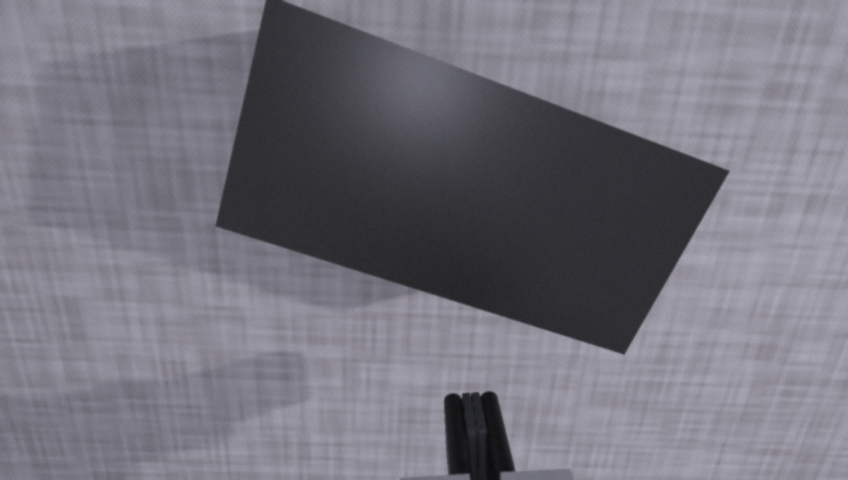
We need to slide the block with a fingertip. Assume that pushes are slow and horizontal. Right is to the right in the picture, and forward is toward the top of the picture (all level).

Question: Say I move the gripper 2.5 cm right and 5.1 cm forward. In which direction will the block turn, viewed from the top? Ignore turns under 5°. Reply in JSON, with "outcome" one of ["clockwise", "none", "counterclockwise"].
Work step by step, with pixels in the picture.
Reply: The push goes from (471, 422) to (576, 255).
In the picture, it goes mostly up.
The center of mass is at (457, 167). Projected to the push's height, it's at (464, 185).
The push's line passes right of the center of mass.
Pushing up, right of the center of mass, turns it counterclockwise.
Answer: {"outcome": "counterclockwise"}
